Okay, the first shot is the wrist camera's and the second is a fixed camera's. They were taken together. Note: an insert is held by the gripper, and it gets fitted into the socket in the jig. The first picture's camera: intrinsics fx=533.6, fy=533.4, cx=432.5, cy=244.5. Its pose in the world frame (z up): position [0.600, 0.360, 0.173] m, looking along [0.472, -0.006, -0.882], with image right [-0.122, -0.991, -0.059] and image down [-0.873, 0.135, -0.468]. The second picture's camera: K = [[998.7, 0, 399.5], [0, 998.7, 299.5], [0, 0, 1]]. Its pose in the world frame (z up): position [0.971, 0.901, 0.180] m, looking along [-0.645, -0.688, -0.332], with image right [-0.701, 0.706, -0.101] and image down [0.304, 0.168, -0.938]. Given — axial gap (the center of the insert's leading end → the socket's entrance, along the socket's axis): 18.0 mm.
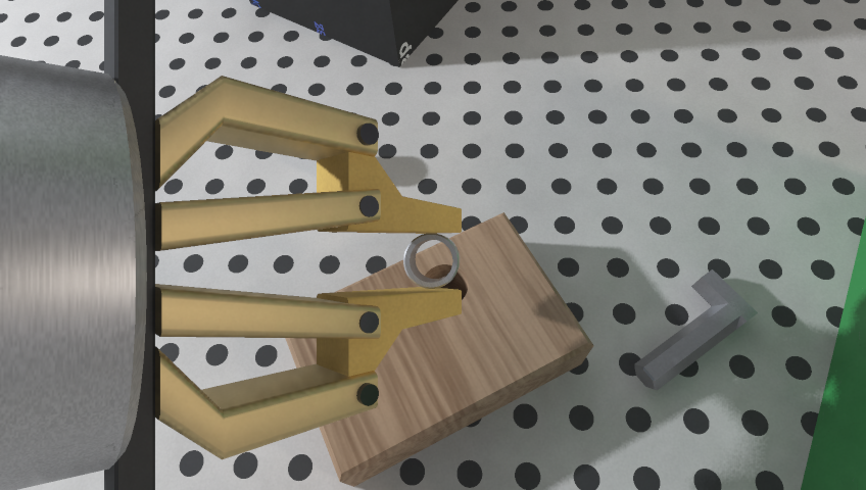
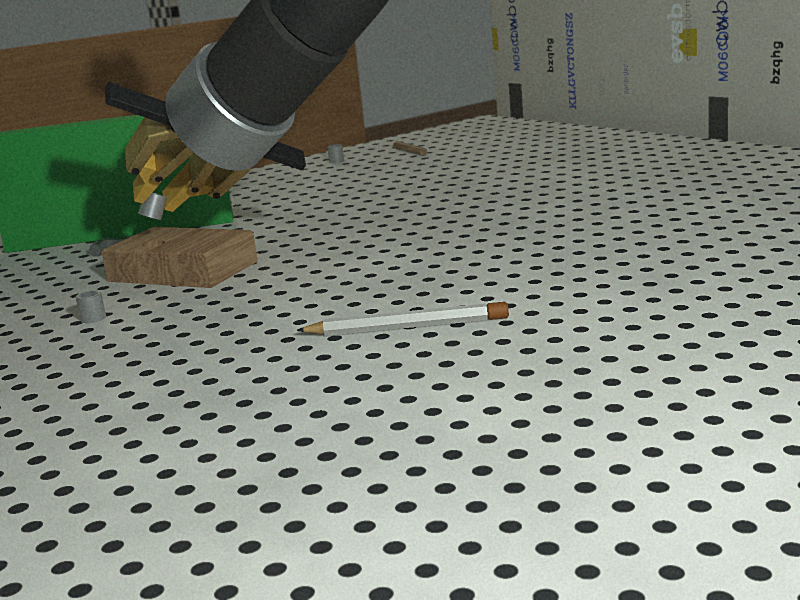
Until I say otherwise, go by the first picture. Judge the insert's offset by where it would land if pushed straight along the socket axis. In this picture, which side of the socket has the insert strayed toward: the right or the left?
It has strayed toward the left.
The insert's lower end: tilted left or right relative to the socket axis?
Right
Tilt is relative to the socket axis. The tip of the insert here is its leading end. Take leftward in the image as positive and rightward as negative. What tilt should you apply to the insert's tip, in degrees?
3°
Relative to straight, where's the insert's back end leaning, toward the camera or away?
It's leaning toward the camera.
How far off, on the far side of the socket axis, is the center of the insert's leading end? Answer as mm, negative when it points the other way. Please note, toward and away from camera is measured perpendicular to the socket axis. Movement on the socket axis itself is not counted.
0.3
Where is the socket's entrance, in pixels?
(444, 285)
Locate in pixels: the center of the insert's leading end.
(434, 259)
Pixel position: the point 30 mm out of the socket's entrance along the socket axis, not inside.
(440, 238)
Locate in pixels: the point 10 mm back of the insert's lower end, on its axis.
(432, 260)
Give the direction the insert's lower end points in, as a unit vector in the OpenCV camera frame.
[0.07, 0.00, 1.00]
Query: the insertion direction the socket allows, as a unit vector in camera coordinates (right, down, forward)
[0.06, 0.47, 0.88]
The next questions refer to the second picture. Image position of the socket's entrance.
(153, 243)
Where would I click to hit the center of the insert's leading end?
(149, 216)
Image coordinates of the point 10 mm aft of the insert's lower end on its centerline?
(153, 201)
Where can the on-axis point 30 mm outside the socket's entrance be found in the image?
(144, 197)
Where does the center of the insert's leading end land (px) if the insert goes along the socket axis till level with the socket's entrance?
(154, 244)
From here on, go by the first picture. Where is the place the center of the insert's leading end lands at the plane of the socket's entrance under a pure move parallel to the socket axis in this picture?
(438, 285)
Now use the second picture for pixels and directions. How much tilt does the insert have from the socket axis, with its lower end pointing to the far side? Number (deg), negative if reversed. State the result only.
-11
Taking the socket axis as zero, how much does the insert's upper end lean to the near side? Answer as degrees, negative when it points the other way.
-11
